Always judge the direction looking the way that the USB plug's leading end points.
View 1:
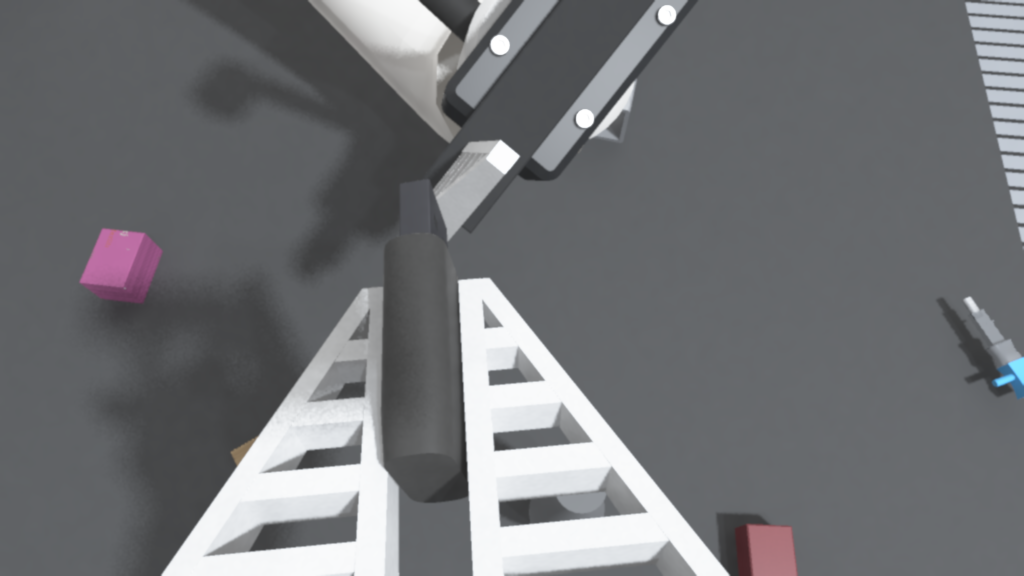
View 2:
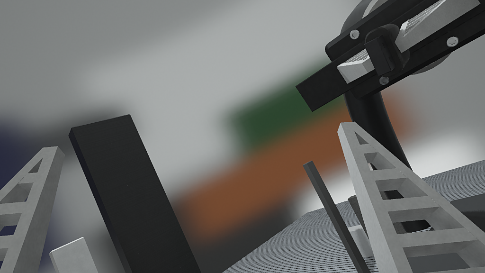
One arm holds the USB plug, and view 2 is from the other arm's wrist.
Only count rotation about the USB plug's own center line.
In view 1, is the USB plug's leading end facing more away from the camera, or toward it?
away
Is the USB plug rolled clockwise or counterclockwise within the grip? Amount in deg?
7 deg counterclockwise
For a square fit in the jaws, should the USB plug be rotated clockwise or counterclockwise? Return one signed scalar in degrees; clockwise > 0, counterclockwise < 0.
7
